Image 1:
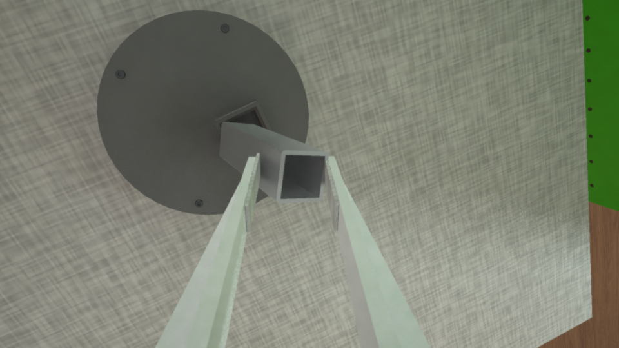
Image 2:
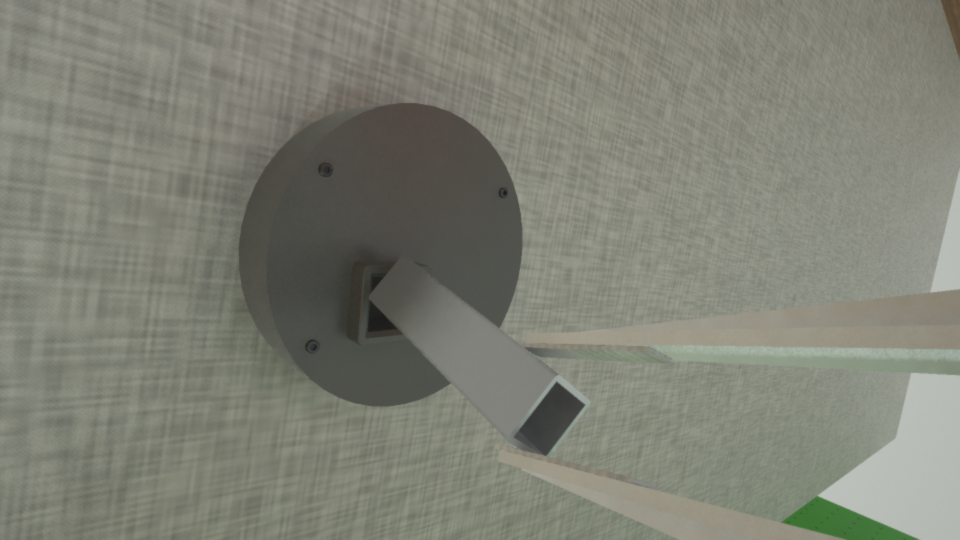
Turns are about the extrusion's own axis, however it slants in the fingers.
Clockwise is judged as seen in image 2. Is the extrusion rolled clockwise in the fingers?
yes
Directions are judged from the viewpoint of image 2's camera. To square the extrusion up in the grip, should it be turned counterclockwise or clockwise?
counterclockwise
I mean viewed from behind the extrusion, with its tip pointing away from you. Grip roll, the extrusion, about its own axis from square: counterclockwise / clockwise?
clockwise
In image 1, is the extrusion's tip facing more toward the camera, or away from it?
away
